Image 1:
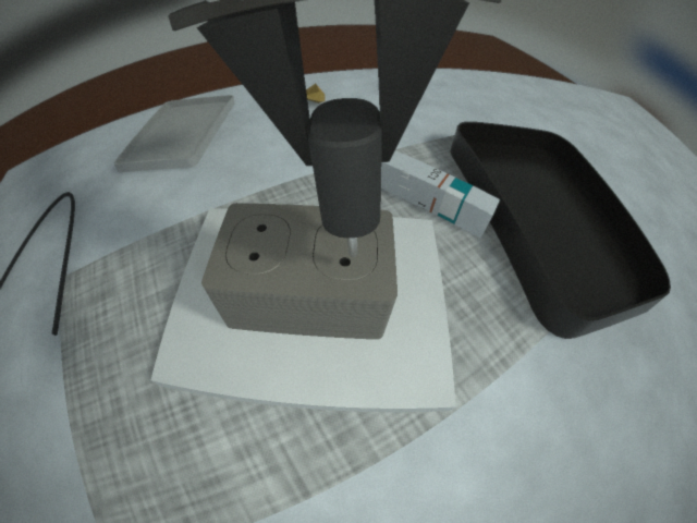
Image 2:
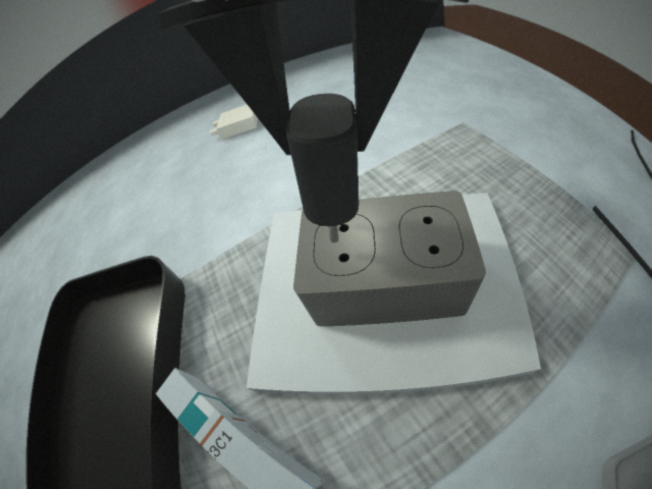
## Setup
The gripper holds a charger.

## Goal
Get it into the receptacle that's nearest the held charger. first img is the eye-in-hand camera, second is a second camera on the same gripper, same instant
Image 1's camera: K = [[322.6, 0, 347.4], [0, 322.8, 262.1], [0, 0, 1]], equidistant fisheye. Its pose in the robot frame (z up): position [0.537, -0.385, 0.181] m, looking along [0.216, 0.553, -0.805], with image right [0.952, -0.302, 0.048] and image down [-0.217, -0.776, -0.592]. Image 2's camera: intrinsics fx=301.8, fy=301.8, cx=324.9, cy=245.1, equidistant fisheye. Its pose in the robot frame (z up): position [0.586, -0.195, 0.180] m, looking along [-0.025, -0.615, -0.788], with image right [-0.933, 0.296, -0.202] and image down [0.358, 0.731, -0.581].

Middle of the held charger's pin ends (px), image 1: (353, 238)
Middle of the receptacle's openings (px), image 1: (345, 246)
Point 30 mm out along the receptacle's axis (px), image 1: (348, 202)
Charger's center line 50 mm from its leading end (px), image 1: (346, 146)
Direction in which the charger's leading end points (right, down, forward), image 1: [0.06, 0.60, 0.80]
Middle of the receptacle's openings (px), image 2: (344, 242)
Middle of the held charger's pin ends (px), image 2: (334, 224)
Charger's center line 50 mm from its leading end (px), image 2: (324, 140)
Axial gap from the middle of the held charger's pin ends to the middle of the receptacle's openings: 10.8 mm
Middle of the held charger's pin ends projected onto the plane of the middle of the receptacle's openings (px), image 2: (338, 237)
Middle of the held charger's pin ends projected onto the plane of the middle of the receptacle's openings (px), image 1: (351, 252)
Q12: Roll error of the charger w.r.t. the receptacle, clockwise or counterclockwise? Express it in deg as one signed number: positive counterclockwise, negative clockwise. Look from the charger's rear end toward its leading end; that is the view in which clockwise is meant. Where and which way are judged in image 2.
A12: 1
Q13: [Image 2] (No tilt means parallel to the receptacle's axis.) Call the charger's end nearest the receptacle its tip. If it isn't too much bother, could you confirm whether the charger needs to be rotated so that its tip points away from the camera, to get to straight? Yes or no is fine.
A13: No
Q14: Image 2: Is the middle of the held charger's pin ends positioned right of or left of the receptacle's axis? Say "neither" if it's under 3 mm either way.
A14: neither
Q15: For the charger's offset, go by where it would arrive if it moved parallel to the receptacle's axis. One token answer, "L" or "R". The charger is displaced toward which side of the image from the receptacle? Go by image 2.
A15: L
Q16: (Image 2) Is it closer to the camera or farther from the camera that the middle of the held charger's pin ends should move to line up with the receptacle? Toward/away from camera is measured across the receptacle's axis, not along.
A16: Closer
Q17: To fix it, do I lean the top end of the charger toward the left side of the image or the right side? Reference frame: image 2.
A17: Left side
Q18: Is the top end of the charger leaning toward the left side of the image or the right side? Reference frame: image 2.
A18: Right side
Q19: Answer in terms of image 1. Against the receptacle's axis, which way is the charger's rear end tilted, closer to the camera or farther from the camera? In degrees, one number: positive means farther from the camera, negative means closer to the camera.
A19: 0
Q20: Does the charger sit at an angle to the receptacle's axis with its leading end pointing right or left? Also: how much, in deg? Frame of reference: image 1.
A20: Right, 6°
